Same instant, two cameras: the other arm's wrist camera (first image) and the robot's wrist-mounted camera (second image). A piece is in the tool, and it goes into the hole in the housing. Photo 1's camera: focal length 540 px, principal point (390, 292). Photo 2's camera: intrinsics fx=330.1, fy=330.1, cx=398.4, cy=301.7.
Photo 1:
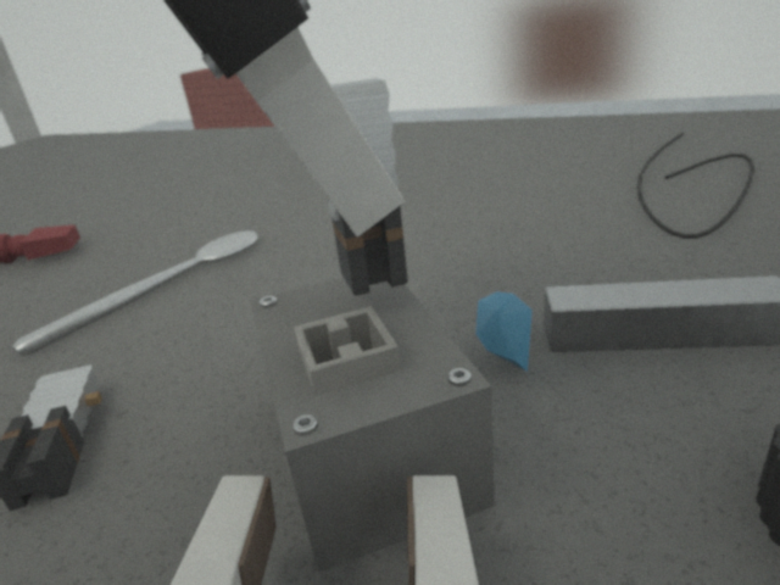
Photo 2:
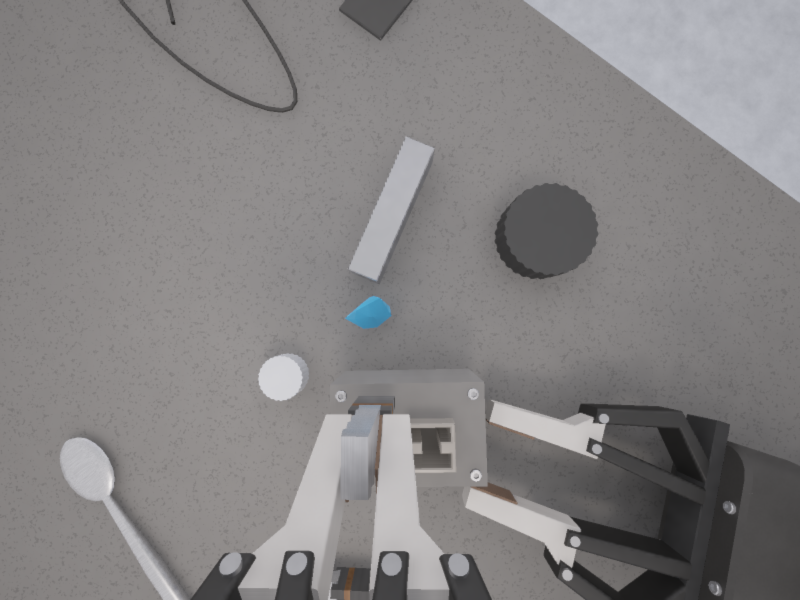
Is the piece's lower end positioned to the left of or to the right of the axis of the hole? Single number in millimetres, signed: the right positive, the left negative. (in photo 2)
-25.0
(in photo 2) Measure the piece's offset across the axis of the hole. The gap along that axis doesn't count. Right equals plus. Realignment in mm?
25.0 mm
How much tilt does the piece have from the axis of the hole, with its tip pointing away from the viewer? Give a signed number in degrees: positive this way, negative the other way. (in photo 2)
+1
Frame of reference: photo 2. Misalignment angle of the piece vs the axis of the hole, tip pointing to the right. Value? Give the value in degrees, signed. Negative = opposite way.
+1
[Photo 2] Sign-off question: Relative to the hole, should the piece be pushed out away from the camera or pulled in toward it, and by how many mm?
Out away from the camera, 14.6 mm
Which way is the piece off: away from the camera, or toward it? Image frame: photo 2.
toward
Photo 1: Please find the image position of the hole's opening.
(343, 335)
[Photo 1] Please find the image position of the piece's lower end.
(373, 279)
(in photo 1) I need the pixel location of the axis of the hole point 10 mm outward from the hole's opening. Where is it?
(337, 301)
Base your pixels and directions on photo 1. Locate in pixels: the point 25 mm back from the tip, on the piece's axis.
(362, 199)
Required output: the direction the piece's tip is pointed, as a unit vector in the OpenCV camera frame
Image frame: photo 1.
[0.11, 0.89, 0.45]
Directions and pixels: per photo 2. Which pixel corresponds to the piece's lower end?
(376, 414)
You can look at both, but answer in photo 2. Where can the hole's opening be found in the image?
(431, 448)
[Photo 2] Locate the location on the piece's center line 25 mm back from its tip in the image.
(369, 432)
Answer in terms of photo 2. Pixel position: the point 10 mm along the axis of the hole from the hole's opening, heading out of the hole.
(433, 457)
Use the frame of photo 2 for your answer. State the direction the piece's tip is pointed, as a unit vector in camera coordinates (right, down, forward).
[0.05, 0.06, 1.00]
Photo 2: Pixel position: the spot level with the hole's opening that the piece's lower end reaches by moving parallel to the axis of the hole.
(377, 413)
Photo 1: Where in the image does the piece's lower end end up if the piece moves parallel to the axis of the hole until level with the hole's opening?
(374, 281)
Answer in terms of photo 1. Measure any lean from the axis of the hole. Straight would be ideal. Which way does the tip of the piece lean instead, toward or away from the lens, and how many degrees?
Toward the lens, 2°
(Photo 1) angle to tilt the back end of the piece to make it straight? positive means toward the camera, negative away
+2°
